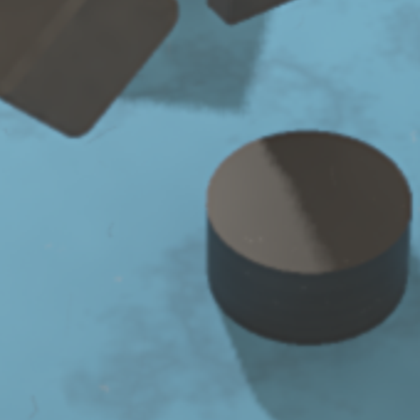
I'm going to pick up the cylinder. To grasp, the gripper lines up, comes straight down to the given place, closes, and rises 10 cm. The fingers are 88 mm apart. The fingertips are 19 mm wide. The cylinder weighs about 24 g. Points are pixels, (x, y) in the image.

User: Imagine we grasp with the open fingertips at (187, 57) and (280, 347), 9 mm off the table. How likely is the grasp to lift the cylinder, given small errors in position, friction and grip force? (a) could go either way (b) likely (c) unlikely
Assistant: b
